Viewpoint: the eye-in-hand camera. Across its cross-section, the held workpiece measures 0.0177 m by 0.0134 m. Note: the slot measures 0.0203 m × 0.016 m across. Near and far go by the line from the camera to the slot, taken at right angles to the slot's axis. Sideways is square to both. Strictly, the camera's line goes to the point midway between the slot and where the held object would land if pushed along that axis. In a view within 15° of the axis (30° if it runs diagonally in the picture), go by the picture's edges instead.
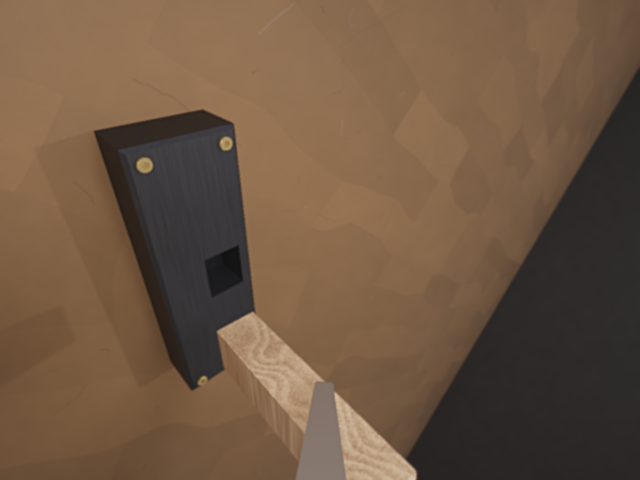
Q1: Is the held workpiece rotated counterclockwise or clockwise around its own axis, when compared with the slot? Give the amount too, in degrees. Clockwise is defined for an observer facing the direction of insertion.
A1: 1° clockwise
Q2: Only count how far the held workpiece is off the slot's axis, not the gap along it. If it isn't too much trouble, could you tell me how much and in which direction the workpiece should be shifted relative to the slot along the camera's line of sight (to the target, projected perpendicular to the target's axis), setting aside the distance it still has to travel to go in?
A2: 6.9 mm away from the camera
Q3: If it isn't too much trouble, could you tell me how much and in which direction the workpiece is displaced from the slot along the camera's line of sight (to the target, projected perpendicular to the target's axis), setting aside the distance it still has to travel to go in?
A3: 6.9 mm toward the camera
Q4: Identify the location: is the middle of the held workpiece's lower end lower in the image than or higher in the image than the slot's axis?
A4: lower
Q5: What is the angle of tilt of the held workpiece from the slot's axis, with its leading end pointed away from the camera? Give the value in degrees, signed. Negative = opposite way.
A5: 3
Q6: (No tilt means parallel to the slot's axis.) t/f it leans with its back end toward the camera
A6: true
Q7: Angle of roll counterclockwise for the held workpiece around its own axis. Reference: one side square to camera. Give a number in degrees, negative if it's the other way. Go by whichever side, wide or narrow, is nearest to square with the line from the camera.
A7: -21
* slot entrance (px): [225, 271]
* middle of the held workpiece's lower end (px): [237, 338]
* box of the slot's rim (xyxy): [204, 244, 243, 297]
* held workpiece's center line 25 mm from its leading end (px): [280, 386]
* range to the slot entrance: 16.2 cm
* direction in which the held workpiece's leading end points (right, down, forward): [-0.66, -0.41, 0.63]
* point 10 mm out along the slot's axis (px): [238, 283]
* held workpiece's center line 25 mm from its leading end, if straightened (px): [282, 387]
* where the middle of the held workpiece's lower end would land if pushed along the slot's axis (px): [189, 288]
